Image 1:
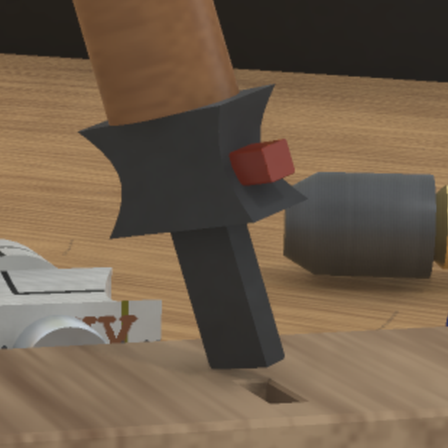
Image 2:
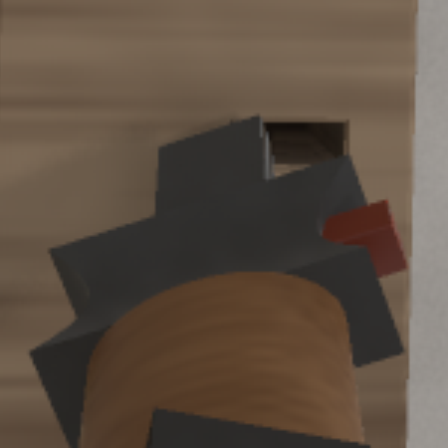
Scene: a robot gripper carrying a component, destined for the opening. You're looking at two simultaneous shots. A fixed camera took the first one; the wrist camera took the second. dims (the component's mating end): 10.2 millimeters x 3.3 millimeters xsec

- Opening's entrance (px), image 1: [269, 390]
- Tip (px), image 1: [247, 364]
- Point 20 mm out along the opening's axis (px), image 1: [275, 227]
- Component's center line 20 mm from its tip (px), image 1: [202, 211]
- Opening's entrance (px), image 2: [289, 144]
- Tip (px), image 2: [215, 144]
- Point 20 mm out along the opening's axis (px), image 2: [334, 191]
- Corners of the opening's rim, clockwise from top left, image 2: [233, 122], [345, 123], [344, 165], [232, 165]
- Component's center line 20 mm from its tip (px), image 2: [216, 257]
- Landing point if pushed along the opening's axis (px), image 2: [213, 141]
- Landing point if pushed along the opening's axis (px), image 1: [247, 376]
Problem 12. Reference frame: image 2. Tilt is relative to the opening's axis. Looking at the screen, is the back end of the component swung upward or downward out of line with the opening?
downward
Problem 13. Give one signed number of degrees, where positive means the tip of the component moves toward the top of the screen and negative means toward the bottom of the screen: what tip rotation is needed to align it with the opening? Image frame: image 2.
-16
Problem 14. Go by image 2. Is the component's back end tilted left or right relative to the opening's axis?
Left
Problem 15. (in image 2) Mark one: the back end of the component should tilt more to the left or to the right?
right
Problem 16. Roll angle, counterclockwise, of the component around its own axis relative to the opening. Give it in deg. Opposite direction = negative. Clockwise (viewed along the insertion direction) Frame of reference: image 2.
22
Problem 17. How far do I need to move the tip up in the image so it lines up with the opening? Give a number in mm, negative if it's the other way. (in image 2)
0
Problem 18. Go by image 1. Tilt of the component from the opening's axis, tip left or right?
Right
